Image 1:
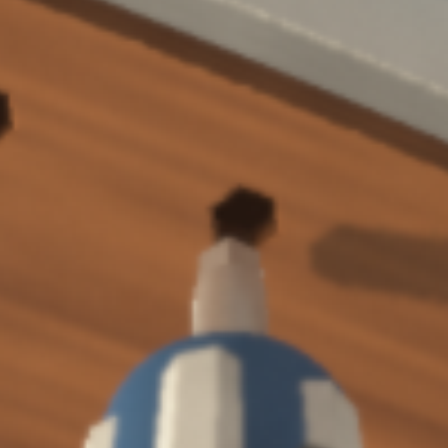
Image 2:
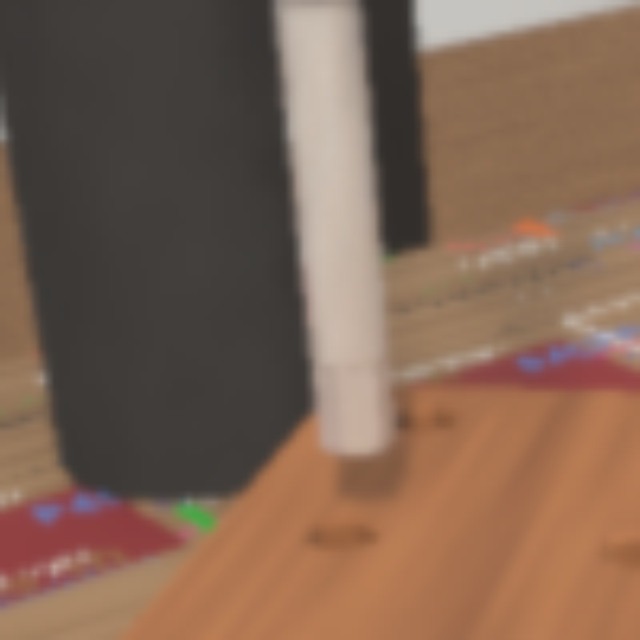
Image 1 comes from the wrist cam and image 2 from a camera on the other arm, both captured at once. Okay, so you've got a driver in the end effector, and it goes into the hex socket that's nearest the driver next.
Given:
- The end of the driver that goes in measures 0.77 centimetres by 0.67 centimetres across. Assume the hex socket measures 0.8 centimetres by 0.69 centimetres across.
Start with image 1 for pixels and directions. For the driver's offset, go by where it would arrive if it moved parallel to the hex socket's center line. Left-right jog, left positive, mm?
-1.8 mm

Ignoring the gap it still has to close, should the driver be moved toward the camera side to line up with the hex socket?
Yes

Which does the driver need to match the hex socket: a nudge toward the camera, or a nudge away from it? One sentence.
It needs a nudge toward the camera.

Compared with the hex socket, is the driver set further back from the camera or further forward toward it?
Further back
